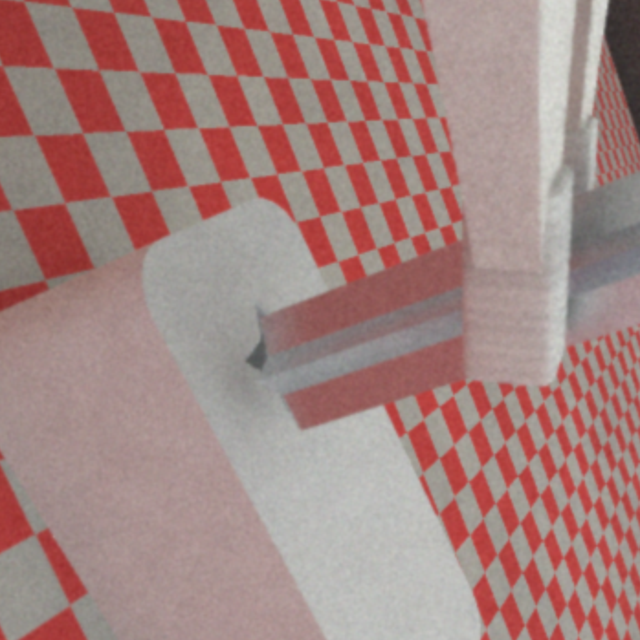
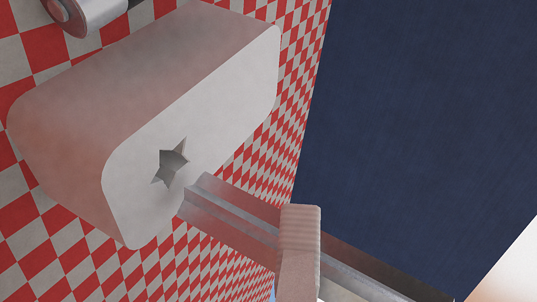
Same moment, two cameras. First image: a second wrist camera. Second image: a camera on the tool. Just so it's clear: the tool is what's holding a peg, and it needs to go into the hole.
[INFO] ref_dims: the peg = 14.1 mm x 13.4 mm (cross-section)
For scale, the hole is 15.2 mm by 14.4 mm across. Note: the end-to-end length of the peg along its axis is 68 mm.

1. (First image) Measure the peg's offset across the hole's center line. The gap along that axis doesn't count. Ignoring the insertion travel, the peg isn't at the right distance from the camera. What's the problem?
It's too close to the camera.
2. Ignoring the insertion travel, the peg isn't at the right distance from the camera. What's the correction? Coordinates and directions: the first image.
Move it farther from the camera.
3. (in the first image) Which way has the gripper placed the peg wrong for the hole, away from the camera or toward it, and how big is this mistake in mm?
Toward the camera, 9 mm.
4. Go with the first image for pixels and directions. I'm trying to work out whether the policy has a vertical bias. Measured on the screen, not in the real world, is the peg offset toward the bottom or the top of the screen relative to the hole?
Bottom
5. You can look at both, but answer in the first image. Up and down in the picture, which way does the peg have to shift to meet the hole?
Up
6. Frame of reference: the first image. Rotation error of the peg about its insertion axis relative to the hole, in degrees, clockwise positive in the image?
-5
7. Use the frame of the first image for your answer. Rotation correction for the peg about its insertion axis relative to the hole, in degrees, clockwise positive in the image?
+5
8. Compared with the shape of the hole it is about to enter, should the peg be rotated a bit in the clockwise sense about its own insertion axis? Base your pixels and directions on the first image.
Yes
